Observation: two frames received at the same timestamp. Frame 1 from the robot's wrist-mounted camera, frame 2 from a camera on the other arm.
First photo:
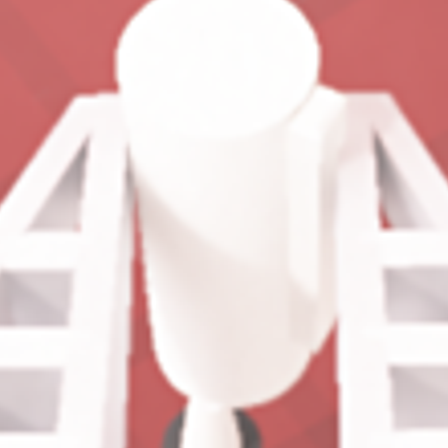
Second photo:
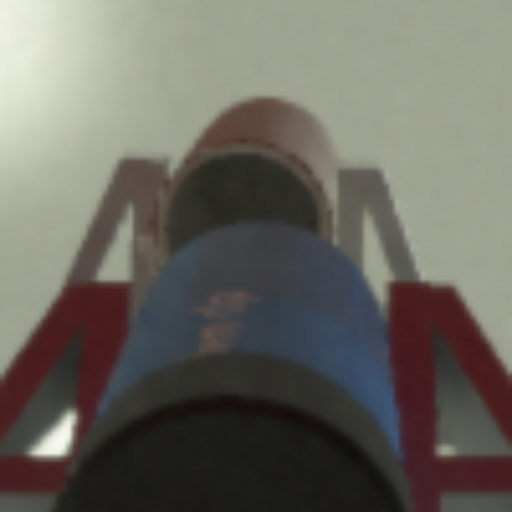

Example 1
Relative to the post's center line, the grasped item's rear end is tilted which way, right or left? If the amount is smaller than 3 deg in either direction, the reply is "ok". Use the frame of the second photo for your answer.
ok
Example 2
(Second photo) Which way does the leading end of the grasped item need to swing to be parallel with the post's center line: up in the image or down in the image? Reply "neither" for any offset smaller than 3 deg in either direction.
neither
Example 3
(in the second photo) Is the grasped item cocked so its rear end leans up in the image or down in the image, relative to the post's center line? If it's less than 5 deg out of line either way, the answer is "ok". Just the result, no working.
ok
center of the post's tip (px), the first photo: (209, 395)
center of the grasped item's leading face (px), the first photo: (234, 336)
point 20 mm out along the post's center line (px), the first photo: (203, 277)
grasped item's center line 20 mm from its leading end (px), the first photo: (227, 214)
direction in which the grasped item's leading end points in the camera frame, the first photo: [0.02, 0.65, 0.76]
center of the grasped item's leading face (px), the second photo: (242, 230)
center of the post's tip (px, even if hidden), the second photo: (271, 264)
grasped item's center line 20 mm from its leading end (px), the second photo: (255, 197)
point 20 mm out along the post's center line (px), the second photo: (277, 216)
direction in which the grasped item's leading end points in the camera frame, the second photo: [-0.02, 0.13, -0.99]
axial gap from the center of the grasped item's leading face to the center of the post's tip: 9.3 mm
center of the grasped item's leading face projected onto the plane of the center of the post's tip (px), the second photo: (237, 253)
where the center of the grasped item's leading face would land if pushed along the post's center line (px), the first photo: (236, 388)
